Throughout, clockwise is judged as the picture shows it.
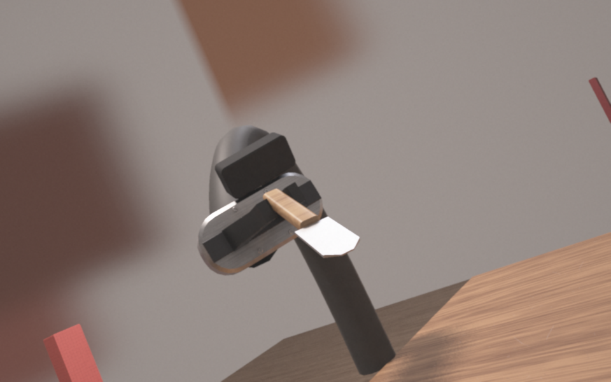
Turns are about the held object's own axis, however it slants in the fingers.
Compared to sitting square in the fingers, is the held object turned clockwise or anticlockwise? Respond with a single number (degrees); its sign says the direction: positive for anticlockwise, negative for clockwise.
-6
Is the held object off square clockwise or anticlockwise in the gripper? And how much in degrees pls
6 degrees clockwise
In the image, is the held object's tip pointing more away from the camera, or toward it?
Toward
